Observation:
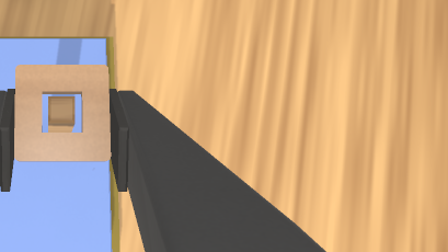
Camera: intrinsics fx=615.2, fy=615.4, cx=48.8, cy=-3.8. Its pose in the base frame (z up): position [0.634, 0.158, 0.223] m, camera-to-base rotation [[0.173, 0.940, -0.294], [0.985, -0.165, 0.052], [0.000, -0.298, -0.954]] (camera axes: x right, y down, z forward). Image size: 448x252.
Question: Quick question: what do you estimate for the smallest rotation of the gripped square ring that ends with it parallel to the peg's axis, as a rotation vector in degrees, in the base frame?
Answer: [0, -1, 0]
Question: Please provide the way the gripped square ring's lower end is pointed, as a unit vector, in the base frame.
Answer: [-0.01, 0.00, -1.00]
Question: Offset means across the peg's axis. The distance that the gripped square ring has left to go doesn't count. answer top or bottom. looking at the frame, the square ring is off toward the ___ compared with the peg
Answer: bottom
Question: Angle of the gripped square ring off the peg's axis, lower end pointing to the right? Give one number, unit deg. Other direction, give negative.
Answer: 0.0
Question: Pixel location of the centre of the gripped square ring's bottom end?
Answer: (61, 113)
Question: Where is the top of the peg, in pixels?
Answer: (61, 109)
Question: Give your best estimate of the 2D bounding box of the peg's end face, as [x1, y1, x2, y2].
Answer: [50, 98, 72, 120]
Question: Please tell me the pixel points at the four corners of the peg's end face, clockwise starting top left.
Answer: (50, 98), (72, 98), (72, 120), (50, 120)
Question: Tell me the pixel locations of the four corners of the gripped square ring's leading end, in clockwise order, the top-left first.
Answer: (16, 68), (106, 68), (109, 161), (15, 161)
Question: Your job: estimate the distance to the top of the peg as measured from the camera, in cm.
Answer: 14.6 cm
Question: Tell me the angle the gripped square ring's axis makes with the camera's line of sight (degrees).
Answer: 6.1 deg
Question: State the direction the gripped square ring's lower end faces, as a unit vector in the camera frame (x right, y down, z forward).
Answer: [0.00, 0.29, 0.96]
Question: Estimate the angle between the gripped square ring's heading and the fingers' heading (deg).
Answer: 27.4 deg
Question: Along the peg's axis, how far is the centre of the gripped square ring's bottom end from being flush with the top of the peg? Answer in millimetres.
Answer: Unclear when looking along the axis: about 0 to 14 mm. A side view would help.
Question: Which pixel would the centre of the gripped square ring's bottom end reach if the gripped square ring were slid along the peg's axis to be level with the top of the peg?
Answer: (61, 115)
